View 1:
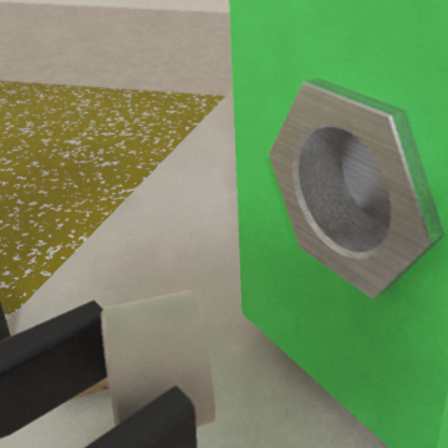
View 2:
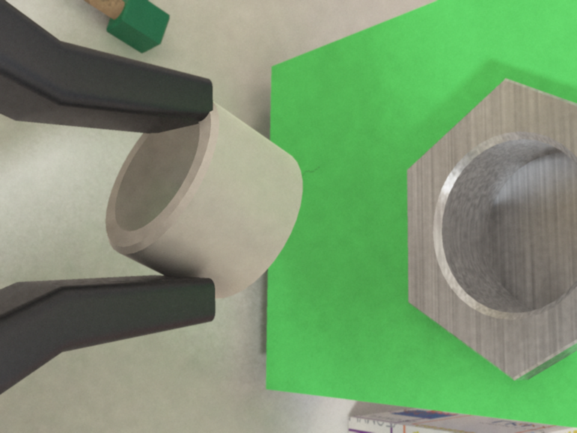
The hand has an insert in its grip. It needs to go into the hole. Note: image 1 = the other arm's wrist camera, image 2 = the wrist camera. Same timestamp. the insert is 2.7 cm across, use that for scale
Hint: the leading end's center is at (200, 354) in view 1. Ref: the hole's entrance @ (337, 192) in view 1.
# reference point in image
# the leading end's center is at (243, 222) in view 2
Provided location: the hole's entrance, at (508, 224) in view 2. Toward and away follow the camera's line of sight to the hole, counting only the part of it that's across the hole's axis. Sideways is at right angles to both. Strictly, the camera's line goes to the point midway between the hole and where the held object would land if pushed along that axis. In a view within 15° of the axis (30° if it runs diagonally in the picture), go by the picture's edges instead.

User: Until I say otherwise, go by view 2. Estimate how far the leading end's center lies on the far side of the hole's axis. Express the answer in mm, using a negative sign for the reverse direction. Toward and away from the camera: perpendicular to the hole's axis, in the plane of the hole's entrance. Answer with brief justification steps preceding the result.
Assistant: View 2: leading end at (243, 222), hole at (508, 224)
View 1: leading end at (200, 354), hole at (337, 192)
Let g be the gap along the axis, d the offset away from view 2's camera, and s the offset downward in view 2
s ≈ 5.8 mm
In view 2 it looks 41.3 mm out along the axis: 0.55 g + 0.83 d - 0.03 s = 41.3
In view 1 it looks 39.6 mm out along the axis: 0.78 g + 0.47 d - 0.4 s = 39.6
Solving: g = 39.3 mm, d = 23.9 mm
=> 23.9

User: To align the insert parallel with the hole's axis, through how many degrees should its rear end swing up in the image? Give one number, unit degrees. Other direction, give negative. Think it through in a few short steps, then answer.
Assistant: Leading end at (243, 222)
10 mm back along its center line: (196, 194)
If it were straight, that would be at (192, 215)
The difference has a component of 21.8 px up in the image
At about 6.39 px/mm, that's 21.8 / 6.39 = 3.4 mm
Its rear end leans asin(3.4 / 10) = 20° that way, so its leading end points down in the image
=> -20

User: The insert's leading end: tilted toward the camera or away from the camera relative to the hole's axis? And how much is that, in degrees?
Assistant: 3 deg toward

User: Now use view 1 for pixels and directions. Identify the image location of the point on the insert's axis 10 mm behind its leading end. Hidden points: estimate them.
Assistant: (151, 366)

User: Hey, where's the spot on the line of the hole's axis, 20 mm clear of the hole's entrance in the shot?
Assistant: (268, 221)

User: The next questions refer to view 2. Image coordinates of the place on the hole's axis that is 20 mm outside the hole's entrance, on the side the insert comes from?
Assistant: (435, 212)

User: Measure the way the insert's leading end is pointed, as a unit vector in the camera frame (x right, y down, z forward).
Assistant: [0.70, 0.44, 0.56]

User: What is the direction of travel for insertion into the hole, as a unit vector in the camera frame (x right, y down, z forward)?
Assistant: [0.76, 0.10, 0.64]

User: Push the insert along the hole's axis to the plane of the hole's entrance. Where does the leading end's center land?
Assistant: (399, 241)

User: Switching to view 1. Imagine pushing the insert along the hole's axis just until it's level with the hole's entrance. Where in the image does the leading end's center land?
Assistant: (335, 280)

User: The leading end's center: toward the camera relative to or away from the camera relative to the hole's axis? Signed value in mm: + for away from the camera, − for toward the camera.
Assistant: 16.3
